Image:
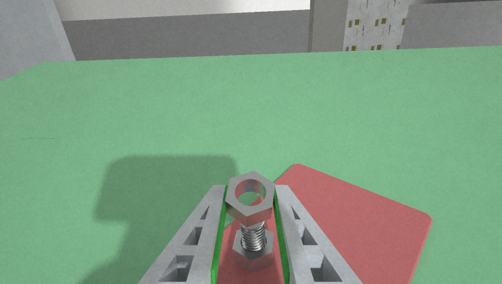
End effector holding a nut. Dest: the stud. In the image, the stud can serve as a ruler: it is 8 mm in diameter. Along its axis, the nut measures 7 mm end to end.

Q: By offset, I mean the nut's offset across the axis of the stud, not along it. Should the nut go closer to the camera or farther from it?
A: Farther
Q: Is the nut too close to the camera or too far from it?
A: Too close
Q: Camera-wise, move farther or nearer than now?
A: Farther
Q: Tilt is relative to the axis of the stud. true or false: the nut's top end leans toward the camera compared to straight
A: true
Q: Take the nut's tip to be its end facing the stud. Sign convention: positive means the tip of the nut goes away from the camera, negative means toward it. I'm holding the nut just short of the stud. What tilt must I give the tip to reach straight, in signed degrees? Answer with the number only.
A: -16
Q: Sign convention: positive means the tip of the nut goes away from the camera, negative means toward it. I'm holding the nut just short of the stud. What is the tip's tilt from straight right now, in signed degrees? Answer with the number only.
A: 16
